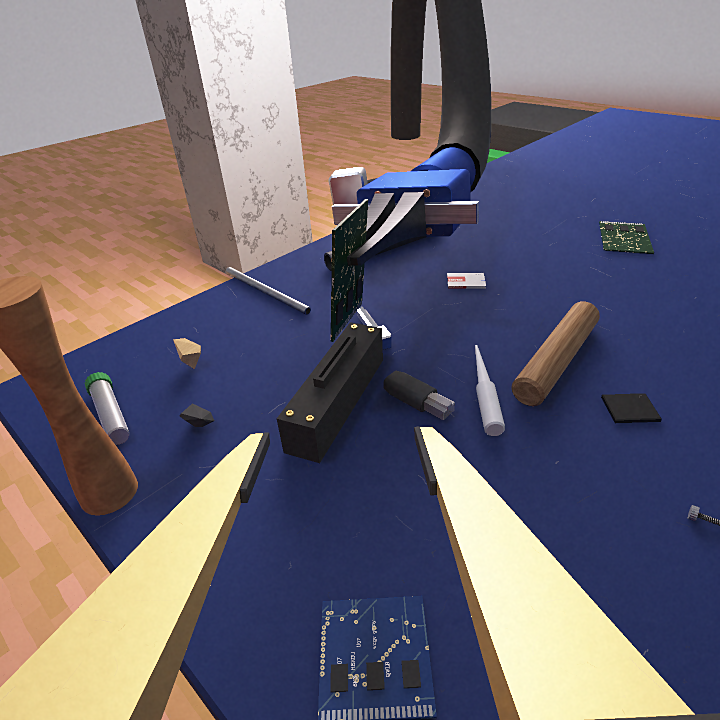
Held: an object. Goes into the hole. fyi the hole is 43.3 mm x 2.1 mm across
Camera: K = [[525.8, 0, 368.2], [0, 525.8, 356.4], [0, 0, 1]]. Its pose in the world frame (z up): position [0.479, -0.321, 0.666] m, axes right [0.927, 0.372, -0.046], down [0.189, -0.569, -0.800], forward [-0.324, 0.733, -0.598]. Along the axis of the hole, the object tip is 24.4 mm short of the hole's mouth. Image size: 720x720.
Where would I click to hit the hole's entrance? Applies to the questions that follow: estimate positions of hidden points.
(335, 356)
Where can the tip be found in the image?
(347, 322)
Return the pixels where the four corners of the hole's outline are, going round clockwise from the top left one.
(348, 336), (351, 337), (321, 377), (318, 377)
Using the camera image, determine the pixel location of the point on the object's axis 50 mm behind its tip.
(350, 244)
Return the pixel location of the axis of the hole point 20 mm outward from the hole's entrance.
(332, 329)
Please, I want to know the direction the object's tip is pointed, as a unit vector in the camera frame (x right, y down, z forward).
[-0.06, 0.78, 0.63]
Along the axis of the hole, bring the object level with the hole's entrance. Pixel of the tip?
(349, 355)
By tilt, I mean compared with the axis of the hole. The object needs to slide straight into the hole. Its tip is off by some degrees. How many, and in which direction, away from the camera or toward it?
2.8 degrees, away from the camera.
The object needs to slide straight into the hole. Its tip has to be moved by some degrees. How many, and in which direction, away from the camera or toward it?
2.8 degrees, toward the camera.
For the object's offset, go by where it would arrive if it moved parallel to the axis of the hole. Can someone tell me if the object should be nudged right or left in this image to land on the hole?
It should be nudged left.
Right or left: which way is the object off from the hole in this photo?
It's off to the right.
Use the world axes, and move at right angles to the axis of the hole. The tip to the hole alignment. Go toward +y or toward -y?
-y
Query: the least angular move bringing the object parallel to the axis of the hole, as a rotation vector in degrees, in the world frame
[0, -6, 0]
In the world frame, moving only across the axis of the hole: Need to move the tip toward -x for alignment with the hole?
Yes
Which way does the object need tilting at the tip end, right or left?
Right
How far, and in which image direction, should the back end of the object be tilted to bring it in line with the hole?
5.7° to the left
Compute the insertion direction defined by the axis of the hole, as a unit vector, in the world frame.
[0.00, 0.00, -1.00]
